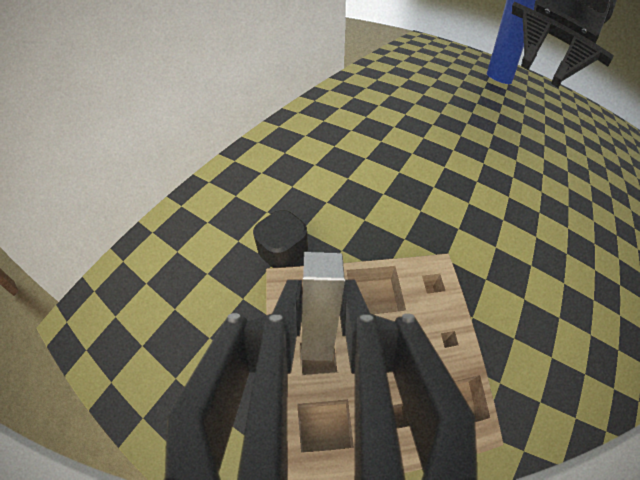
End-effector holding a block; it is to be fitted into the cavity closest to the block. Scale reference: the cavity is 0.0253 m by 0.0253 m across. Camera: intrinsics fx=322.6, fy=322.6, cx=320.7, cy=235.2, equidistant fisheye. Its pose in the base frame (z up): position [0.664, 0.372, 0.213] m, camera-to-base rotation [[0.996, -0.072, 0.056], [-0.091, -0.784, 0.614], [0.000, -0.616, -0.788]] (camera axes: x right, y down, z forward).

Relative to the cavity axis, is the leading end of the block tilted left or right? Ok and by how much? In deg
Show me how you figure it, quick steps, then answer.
Leading end at [316, 348]
50 mm back along its center line: [321, 290]
If it were straight, that would be at [315, 314]
The difference has a component of 7.2 px right
At about 2.16 px/mm, that's 7.2 / 2.16 = 3.3 mm
Its rear end leans asin(3.3 / 50) = 4° that way, so its leading end points left
So: Left, 4°
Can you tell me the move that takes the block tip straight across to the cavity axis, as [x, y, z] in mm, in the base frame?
[1.3, 8.5, 0.0]
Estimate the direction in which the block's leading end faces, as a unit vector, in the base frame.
[-0.08, -0.26, -0.96]
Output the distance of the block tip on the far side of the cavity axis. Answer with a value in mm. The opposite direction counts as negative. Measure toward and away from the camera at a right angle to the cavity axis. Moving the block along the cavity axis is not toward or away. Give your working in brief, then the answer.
Leading end at [316, 348], cavity at [318, 356]
Gap along the axis ≈ 47.3 mm
Pushed straight in, it lands at [317, 368]
Its miss has a component of 11.1 px to the near side
Scale that way ≈ 1.3 px/mm
Offset = 11.1 / 1.3 = 8.5 mm
So: -8.5
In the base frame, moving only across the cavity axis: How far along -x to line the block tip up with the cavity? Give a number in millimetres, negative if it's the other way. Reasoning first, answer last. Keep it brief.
Move right ≈ 0.9 mm, along [1.00, -0.06, 0.00]
Move to the far side ≈ 8.5 mm, along [0.06, 1.00, 0.00]
x: 0.9 × 1.0 + 8.5 × 0.06 = 1.4 mm
So: -1.4
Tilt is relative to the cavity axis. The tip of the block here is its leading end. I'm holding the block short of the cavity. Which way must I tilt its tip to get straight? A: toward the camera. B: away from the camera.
B
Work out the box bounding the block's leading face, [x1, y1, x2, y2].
[302, 336, 331, 360]
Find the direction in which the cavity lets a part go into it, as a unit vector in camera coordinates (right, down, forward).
[0.00, 0.62, 0.79]
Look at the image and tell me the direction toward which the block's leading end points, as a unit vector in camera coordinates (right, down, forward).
[-0.06, 0.80, 0.60]
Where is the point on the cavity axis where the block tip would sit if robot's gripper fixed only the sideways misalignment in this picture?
[317, 334]
